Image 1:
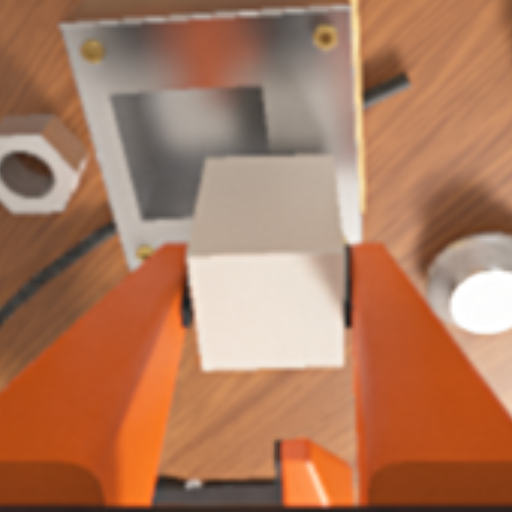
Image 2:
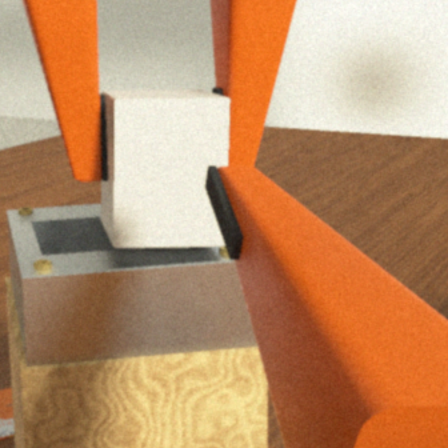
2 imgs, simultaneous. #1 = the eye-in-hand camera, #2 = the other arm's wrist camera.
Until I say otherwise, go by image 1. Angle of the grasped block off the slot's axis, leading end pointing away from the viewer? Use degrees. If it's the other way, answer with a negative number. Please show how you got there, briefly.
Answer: Leading end at (272, 209)
30 mm back along its center line: (270, 292)
If it were straight, that would be at (263, 296)
The difference has a component of 4.9 px toward the viewer
At about 4.02 px/mm, that's 4.9 / 4.02 = 1.2 mm
Its rear end leans asin(1.2 / 30) = 2° that way, so its leading end points away from the viewer
Final answer: +2

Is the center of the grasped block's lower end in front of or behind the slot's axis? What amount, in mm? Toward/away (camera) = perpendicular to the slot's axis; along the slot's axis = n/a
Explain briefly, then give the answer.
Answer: Image 1: leading end at (272, 209), slot at (198, 157)
Image 2: leading end at (159, 233), slot at (93, 233)
Let g be the gap along the axis, d the offset away from image 1's camera, and s the offset to the right in image 1
s ≈ 18.4 mm
In image 1 it looks 6.4 mm out along the axis: 0.51 g + 0.85 d - 0.1 s = 6.4
In image 2 it looks -0.5 mm out along the axis: 0.96 g - 0.29 d - 0.04 s = -0.5
Solving: g = 2.7 mm, d = 8.1 mm
Final answer: 8.1 mm behind

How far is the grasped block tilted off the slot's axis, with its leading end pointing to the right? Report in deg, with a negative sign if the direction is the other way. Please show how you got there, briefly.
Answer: Leading end at (272, 209)
30 mm back along its center line: (270, 292)
If it were straight, that would be at (263, 296)
The difference has a component of 5.2 px to the right
At about 5.24 px/mm, that's 5.2 / 5.24 = 1.0 mm
Its rear end leans asin(1.0 / 30) = 2° that way, so its leading end points to the left
Final answer: -2
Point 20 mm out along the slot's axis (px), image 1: (183, 207)
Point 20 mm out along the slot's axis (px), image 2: (90, 162)
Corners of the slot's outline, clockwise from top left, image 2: (30, 221), (137, 213), (165, 246), (41, 255)
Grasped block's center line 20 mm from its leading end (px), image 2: (160, 157)
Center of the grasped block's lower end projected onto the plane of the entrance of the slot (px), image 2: (159, 242)
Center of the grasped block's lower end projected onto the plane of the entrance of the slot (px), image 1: (273, 203)

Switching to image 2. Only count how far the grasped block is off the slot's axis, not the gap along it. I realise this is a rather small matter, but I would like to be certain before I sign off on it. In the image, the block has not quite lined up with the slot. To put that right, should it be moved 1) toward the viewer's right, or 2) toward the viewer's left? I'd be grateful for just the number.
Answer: 2

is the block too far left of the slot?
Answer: no
